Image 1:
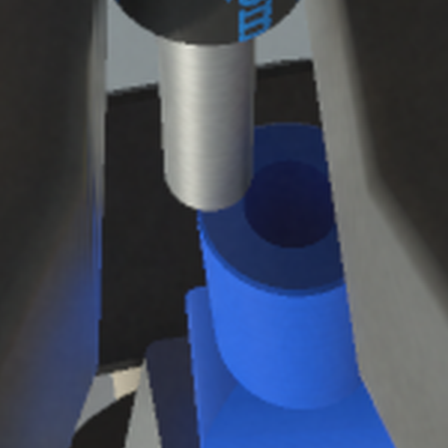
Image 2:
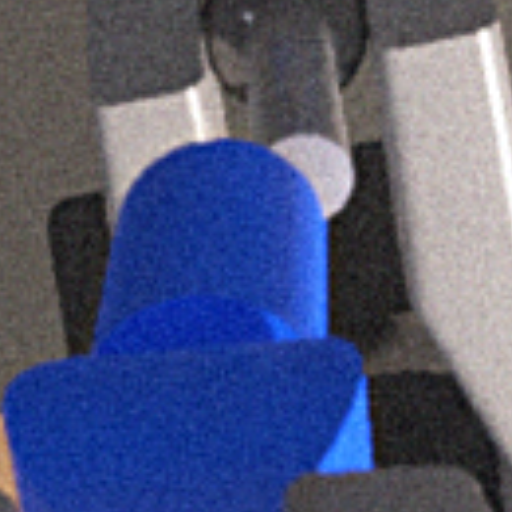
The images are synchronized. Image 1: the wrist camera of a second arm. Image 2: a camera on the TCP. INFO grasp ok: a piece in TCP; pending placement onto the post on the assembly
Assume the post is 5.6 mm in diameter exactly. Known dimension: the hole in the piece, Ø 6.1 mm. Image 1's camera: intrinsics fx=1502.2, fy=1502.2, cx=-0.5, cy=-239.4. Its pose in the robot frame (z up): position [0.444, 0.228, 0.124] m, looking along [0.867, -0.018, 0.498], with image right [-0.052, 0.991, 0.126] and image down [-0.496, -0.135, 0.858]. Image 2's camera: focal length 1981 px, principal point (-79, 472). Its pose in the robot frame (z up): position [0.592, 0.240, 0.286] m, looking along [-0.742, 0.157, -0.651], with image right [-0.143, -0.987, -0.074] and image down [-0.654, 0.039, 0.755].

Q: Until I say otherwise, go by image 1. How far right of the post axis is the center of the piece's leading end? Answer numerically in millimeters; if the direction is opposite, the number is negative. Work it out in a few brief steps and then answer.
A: Leading end at (290, 203), post at (208, 170)
Gap along the axis ≈ 1.4 mm
Pushed straight on, it lands at (291, 192)
Its miss has a component of 83.4 px right
Scale that way ≈ 15.82 px/mm
Offset = 83.4 / 15.82 = 5.3 mm
=> 5.3

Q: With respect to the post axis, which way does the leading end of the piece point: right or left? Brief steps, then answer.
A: Leading end at (290, 203)
30 mm back along its center line: (300, 381)
If it were straight, that would be at (278, 384)
The difference has a component of 21.8 px right
At about 12.99 px/mm, that's 21.8 / 12.99 = 1.7 mm
Its rear end leans asin(1.7 / 30) = 3° that way, so its leading end points left
=> Left

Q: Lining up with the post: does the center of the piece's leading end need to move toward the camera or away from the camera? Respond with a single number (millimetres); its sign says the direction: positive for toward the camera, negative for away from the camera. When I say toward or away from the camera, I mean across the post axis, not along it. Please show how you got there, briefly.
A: Leading end at (290, 203), post at (208, 170)
Gap along the axis ≈ 1.4 mm
Pushed straight on, it lands at (291, 192)
Its miss has a component of 16.8 px toward the camera
Scale that way ≈ 14.24 px/mm
Offset = 16.8 / 14.24 = 1.2 mm
=> -1.2

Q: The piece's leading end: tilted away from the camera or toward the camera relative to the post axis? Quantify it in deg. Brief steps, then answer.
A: Leading end at (290, 203)
30 mm back along its center line: (300, 381)
If it were straight, that would be at (278, 384)
The difference has a component of 5.7 px away from the camera
At about 12.77 px/mm, that's 5.7 / 12.77 = 0.4 mm
Its rear end leans asin(0.4 / 30) = 1° that way, so its leading end points toward the camera
=> Toward, 1°
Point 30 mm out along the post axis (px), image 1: (211, 356)
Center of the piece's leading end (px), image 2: (220, 232)
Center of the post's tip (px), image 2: (303, 180)
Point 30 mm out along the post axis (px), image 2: (336, 458)
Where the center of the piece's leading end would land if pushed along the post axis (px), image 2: (219, 221)

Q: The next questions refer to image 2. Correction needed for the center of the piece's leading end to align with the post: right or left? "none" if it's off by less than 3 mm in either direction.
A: Right

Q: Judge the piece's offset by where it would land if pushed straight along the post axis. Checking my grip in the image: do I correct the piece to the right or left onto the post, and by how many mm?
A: Right, 5.0 mm

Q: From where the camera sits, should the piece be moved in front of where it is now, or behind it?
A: in front
